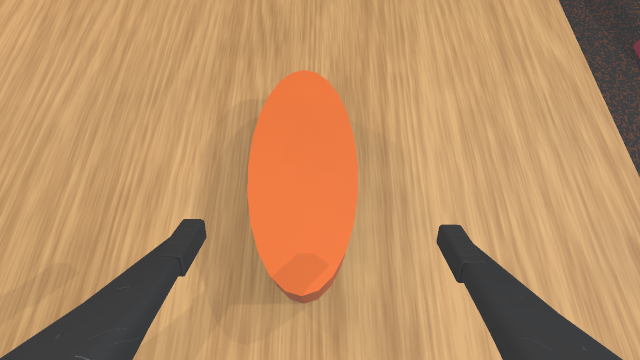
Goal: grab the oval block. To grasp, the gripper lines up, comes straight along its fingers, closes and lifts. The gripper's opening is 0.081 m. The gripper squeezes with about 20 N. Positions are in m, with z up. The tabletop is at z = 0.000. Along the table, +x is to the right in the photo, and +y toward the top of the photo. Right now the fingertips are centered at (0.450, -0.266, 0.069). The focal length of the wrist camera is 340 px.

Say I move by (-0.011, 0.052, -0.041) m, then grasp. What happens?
It's held firmly, and lifts cleanly.

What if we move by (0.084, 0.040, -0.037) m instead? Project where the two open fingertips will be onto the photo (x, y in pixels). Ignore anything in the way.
(406, 174) and (569, 177)

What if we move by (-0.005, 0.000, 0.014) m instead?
(177, 214) and (436, 220)

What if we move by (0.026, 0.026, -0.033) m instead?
(290, 198) and (462, 201)

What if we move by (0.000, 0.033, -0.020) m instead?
(229, 171) and (412, 174)
